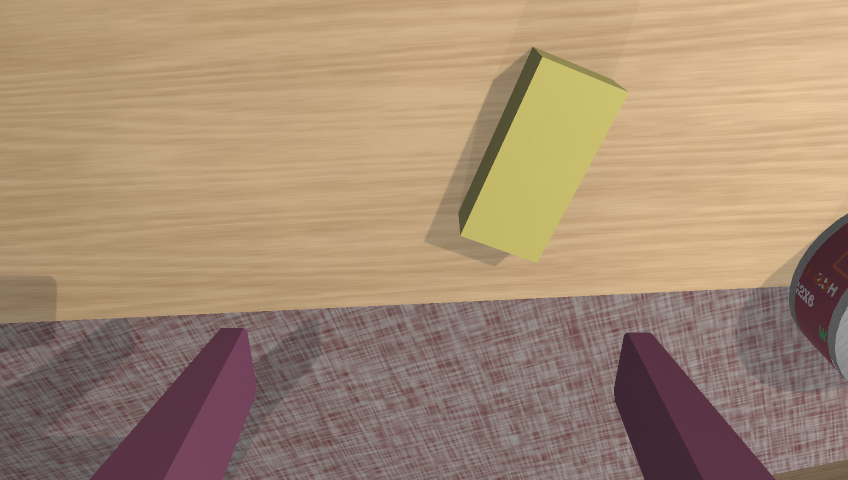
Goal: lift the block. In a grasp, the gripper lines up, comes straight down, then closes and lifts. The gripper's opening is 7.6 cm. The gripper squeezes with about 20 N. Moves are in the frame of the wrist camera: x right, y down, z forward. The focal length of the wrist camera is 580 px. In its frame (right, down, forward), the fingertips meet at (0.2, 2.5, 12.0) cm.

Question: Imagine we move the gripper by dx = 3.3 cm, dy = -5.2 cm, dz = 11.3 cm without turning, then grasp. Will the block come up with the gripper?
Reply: Yes.
